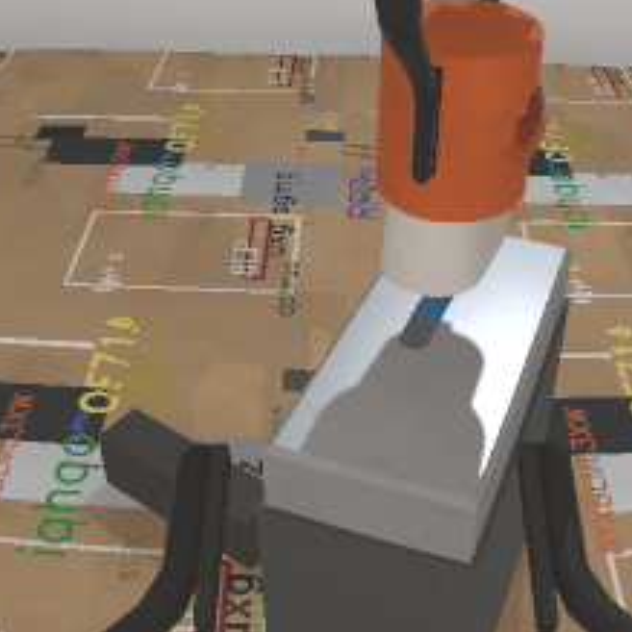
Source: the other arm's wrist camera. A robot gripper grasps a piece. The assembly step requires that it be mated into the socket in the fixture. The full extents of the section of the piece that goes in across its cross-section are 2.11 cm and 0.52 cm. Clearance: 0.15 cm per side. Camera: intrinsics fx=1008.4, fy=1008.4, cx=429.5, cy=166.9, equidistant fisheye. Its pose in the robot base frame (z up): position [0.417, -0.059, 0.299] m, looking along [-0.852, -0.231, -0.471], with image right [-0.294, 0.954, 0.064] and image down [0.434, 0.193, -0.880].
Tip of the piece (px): (441, 300)
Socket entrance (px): (423, 322)
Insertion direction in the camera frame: [-0.06, 0.88, 0.47]
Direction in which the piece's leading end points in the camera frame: [-0.06, 0.87, 0.48]
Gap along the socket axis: 8.2 mm
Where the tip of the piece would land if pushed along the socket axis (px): (439, 325)
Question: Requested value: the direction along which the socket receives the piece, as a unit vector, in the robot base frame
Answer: [0.00, 0.00, -1.00]
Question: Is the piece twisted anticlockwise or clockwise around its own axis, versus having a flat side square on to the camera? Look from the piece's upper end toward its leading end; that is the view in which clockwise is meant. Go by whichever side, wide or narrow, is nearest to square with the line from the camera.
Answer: Clockwise
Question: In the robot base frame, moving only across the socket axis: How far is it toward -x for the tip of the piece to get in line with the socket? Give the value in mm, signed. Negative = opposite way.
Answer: -0.2
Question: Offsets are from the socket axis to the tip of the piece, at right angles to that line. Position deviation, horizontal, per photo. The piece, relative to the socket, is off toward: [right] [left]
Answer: Right
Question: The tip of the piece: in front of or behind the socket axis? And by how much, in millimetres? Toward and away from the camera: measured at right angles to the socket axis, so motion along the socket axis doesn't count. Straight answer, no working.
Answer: In front, 0.9 mm
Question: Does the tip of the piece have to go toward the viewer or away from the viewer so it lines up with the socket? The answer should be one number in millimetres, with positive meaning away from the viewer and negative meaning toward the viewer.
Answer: 0.9
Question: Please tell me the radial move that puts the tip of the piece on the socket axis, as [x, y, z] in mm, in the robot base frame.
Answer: [0.2, -4.3, 0.0]
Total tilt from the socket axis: 1°
